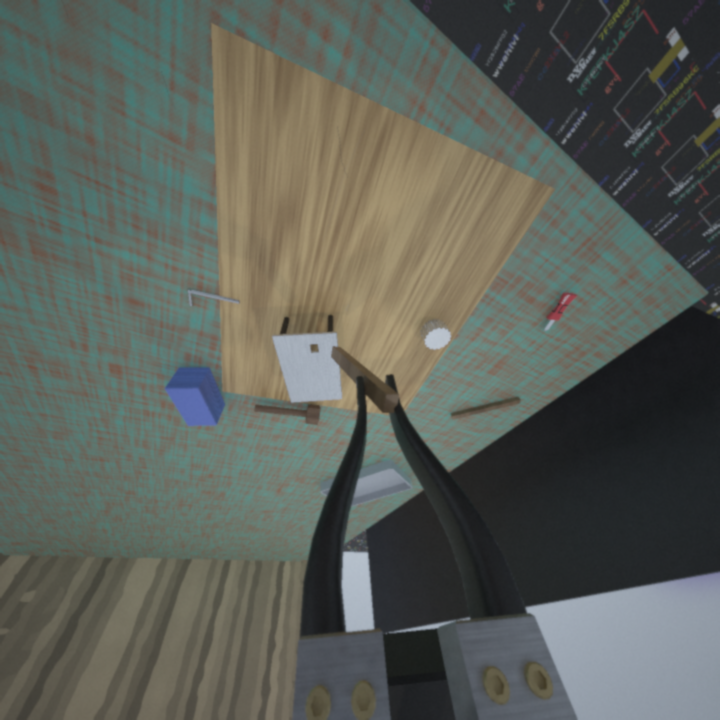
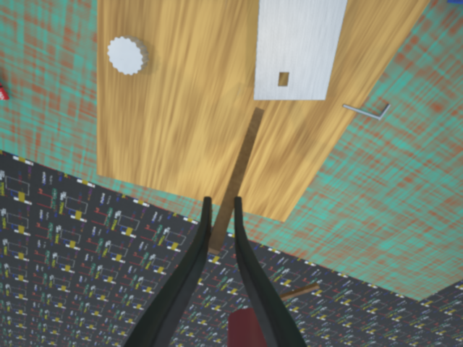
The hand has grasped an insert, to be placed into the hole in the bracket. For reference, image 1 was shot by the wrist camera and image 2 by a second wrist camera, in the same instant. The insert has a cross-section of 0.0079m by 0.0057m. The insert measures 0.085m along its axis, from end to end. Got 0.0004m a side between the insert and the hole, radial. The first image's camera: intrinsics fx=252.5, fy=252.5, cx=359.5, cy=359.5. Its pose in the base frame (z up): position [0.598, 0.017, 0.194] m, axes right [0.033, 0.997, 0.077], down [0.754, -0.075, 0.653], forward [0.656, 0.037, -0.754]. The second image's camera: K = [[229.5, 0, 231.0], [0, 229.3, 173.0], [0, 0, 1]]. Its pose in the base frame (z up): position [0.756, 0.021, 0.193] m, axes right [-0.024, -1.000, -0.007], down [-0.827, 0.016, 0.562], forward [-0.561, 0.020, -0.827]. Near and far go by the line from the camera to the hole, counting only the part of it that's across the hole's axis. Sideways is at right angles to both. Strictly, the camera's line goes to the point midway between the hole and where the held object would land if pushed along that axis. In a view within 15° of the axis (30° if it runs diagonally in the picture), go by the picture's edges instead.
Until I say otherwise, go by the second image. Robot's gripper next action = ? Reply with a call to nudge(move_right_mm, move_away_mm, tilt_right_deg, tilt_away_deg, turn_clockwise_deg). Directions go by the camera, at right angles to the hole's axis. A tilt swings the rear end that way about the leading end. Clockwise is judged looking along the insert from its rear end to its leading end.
nudge(22.7, -3.3, 26, -12, -16)
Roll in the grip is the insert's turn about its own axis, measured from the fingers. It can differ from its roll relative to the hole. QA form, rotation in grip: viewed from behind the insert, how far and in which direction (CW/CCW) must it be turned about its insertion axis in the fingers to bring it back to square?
12.8° CCW
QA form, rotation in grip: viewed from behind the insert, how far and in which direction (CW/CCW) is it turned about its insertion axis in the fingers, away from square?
12.8° CW
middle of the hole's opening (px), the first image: (314, 348)
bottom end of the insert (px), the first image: (335, 351)
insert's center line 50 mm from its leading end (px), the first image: (360, 375)
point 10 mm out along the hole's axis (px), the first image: (313, 356)
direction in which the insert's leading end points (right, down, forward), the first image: [-0.34, -0.27, 0.90]
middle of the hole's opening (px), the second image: (283, 79)
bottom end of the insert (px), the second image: (258, 113)
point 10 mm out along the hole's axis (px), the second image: (286, 83)
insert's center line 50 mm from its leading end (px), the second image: (235, 181)
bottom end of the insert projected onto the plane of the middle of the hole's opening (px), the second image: (255, 101)
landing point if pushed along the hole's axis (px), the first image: (335, 332)
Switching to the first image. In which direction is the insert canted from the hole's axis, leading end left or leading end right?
left
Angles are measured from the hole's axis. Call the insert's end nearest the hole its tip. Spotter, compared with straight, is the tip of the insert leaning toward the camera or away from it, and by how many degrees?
Away from the camera, 25.5°
